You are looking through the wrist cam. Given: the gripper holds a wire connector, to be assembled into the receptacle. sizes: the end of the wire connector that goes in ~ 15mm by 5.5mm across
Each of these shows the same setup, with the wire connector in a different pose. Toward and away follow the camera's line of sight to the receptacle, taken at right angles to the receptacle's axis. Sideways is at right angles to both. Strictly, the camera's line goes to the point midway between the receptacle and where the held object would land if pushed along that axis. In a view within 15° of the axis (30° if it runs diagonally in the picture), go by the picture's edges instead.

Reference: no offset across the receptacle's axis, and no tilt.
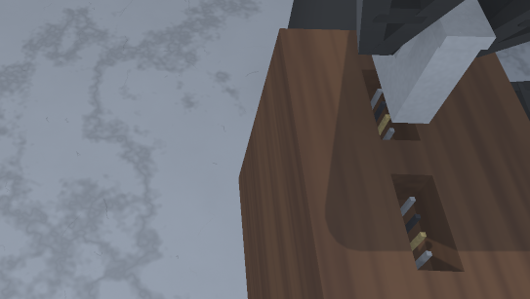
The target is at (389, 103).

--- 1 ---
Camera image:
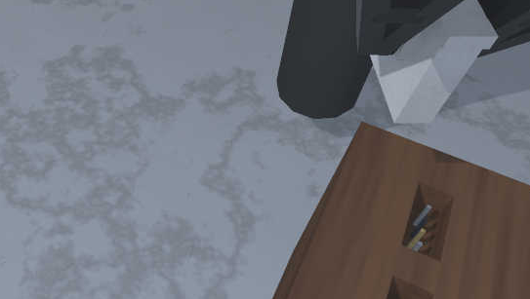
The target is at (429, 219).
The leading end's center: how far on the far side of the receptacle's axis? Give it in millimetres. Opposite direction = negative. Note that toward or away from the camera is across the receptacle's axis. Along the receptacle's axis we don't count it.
4
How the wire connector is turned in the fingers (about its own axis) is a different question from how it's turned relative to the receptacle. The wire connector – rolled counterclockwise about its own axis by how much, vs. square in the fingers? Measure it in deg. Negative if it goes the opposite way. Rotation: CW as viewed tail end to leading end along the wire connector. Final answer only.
2
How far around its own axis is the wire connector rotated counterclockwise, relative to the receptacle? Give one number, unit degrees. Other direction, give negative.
29

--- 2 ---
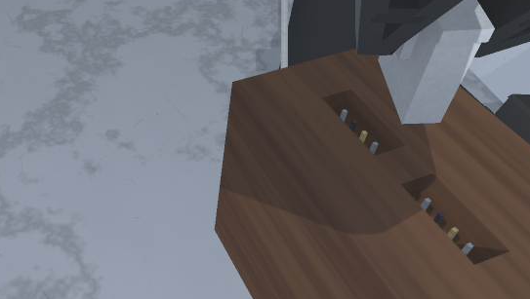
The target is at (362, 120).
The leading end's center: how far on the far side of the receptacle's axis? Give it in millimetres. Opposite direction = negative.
0
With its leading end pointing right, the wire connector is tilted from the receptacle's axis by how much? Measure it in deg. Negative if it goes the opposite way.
1
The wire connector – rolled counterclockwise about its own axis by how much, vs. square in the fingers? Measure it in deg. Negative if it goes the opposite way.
0
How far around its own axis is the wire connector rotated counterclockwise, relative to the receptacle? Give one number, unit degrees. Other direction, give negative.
-22

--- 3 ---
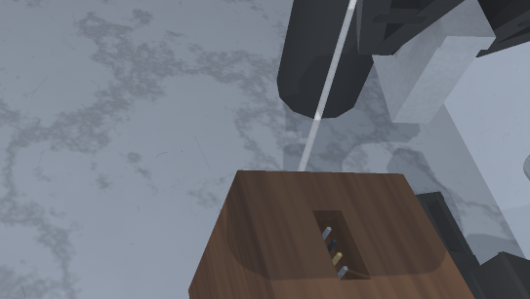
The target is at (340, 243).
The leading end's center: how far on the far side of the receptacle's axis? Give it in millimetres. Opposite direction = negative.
8
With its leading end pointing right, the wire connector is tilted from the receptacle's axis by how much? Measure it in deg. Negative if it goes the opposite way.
2
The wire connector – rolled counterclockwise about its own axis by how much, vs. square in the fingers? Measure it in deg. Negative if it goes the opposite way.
0
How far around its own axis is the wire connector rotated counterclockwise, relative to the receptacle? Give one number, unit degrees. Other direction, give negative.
-8

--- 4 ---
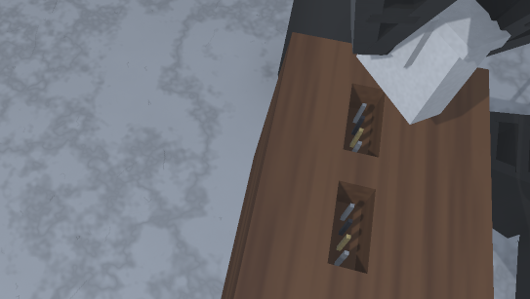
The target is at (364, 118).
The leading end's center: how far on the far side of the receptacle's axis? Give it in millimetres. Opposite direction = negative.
-2
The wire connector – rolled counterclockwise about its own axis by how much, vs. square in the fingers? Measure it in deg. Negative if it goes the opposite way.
23
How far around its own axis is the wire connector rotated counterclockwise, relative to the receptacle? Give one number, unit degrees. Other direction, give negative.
38

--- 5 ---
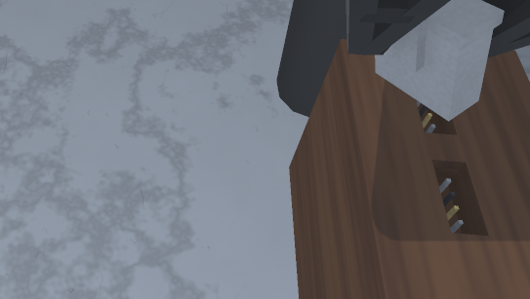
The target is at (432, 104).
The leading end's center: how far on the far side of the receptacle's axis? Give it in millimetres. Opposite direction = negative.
-19
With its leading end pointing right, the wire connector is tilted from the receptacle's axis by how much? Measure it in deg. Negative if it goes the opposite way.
17
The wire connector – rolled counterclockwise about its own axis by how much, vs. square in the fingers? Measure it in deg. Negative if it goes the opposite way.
30
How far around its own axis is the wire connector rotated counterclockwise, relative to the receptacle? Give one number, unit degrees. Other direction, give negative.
34

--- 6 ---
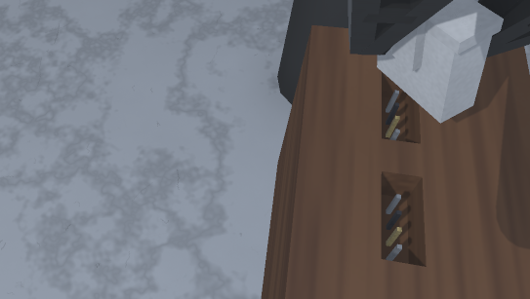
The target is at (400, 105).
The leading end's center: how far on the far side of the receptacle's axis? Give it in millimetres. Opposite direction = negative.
-2
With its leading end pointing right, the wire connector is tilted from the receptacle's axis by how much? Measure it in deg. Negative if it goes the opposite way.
13
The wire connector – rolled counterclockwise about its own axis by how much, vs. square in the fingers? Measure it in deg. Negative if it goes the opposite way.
25
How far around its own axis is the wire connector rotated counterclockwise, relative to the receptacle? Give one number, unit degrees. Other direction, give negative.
36

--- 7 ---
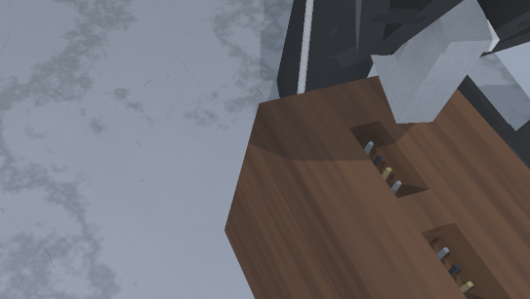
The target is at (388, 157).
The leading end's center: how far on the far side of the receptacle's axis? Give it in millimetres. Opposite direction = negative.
3
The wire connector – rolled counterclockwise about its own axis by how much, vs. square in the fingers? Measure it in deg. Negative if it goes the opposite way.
5
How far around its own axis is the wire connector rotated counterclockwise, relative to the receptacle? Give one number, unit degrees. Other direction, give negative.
-15
